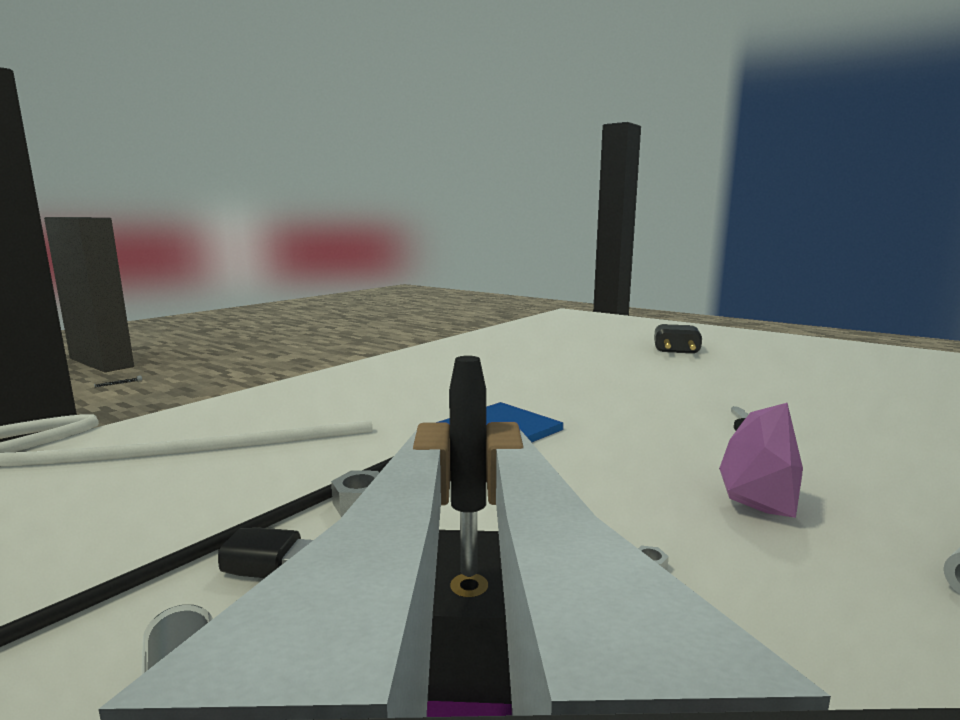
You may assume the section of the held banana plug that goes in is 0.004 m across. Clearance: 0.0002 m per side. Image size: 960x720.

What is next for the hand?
It's lined up and straight, so push it straight in.
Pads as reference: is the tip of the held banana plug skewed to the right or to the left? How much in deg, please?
0°
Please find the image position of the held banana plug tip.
(469,573)
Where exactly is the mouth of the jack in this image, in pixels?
(469,584)
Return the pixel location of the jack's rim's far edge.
(469,578)
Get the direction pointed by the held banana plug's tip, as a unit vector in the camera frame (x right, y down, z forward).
[0.00, 0.97, 0.25]
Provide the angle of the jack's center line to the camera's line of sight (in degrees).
54°
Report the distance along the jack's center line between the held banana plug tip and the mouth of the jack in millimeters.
3.2 mm
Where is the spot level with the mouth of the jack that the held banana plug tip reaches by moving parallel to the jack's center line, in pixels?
(469,585)
